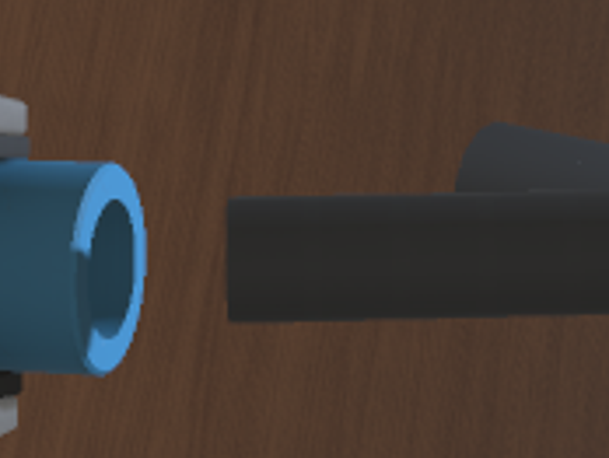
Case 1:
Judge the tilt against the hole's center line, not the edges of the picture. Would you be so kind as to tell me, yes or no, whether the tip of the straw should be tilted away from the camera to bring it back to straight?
Yes
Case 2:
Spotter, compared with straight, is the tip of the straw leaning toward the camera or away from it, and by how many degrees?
Toward the camera, 13°
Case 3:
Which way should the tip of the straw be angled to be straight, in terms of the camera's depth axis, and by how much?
Away from the camera, 13°
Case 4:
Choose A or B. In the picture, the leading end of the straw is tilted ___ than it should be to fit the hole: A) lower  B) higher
A
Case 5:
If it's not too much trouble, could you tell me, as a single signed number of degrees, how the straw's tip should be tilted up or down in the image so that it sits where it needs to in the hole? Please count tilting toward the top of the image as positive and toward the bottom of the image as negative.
+4°
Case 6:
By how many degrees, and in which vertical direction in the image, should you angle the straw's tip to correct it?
4° up
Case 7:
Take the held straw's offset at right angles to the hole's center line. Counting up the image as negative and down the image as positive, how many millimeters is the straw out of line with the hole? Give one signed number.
-1.1 mm
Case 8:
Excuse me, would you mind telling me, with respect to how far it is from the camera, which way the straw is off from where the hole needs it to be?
Too near the camera
